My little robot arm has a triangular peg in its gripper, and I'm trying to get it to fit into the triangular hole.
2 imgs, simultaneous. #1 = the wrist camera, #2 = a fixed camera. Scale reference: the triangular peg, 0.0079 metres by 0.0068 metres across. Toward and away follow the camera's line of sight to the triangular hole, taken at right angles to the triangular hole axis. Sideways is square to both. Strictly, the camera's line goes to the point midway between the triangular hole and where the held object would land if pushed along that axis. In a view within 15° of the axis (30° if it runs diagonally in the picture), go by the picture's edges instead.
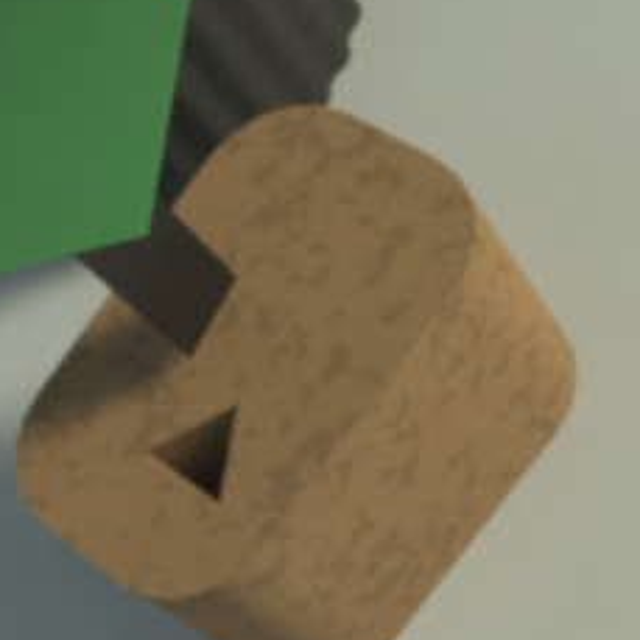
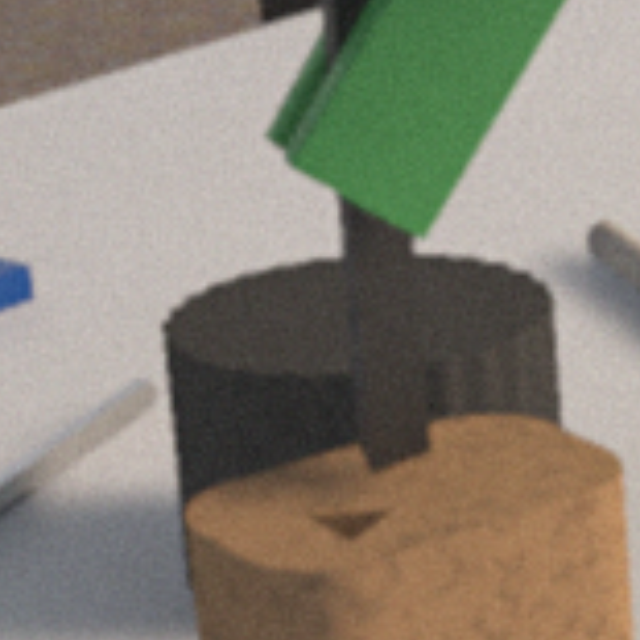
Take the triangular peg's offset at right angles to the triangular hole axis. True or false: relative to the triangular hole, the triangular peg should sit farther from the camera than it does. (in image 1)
False
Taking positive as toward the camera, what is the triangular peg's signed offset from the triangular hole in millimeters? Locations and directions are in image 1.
-9 mm
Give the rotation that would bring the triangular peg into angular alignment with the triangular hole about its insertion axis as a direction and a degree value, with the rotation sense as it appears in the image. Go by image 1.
anticlockwise 22 deg
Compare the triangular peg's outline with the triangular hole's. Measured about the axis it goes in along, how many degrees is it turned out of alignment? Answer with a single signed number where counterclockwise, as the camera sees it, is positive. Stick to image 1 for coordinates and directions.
-22 degrees
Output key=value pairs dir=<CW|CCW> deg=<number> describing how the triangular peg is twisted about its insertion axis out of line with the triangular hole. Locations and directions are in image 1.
dir=CW deg=22
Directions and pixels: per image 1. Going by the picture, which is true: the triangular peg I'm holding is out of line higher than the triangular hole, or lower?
higher
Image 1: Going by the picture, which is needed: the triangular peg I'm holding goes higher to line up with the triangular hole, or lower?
lower
